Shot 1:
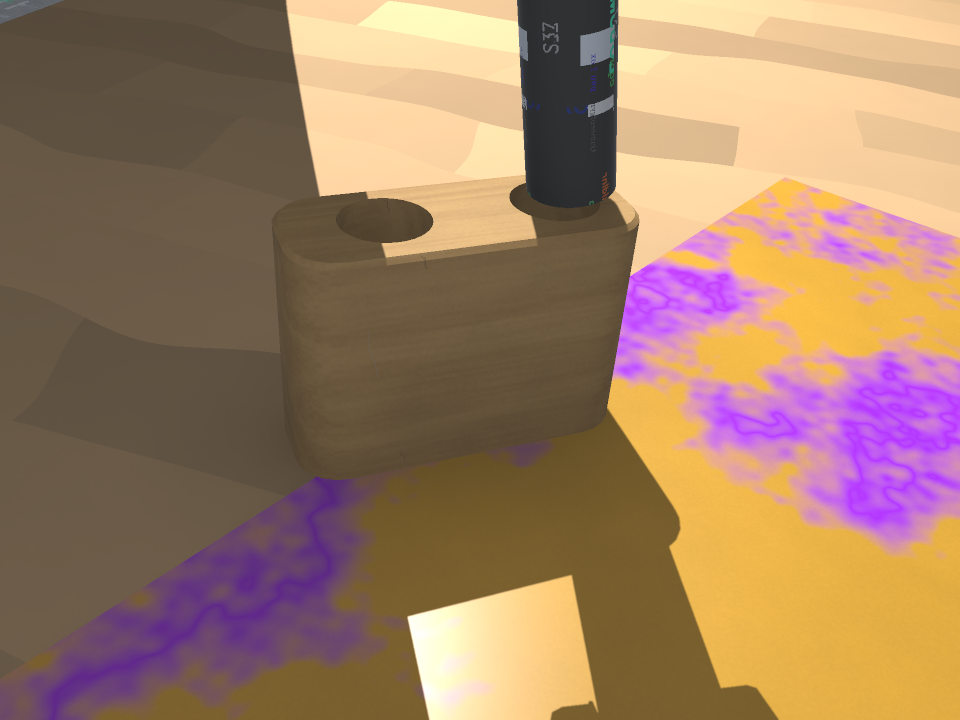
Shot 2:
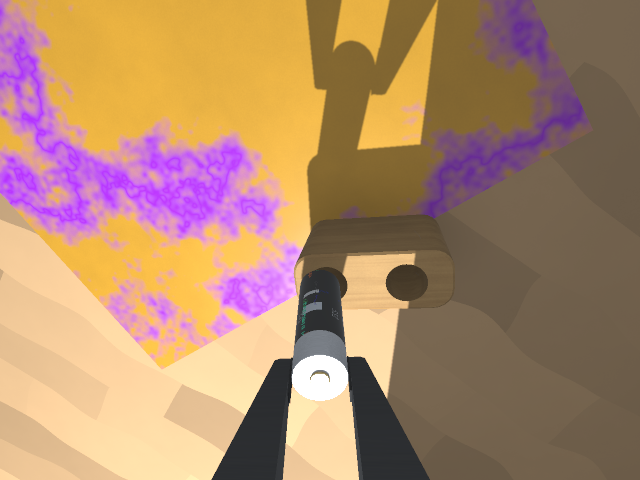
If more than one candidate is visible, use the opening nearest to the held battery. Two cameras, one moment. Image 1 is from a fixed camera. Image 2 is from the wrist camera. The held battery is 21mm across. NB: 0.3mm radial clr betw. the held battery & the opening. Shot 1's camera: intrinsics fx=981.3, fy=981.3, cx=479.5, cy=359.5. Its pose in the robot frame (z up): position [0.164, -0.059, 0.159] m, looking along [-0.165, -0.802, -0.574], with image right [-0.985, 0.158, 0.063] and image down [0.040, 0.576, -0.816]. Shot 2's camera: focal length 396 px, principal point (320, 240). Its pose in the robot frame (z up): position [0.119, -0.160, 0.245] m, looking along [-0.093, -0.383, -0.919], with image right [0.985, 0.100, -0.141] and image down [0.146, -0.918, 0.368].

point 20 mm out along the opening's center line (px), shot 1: (564, 118)

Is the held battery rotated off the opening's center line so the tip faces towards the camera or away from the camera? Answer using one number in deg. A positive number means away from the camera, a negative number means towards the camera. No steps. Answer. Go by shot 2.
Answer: 2

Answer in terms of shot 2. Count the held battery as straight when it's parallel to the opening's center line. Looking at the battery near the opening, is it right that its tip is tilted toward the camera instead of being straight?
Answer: No
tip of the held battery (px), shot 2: (319, 287)
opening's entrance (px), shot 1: (554, 199)

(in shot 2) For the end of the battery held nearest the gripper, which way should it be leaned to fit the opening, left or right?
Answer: left

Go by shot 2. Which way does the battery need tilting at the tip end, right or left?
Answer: Right
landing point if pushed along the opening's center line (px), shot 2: (320, 284)
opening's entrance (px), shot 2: (327, 285)
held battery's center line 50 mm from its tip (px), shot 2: (319, 345)
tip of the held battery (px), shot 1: (570, 187)
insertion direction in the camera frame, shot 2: [0.14, -0.37, 0.92]
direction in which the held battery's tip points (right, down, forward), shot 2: [0.00, -0.37, 0.93]
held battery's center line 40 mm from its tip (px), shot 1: (567, 16)
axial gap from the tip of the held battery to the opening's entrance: 3 mm
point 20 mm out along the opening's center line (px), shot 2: (322, 304)
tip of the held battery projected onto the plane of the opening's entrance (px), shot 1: (569, 199)
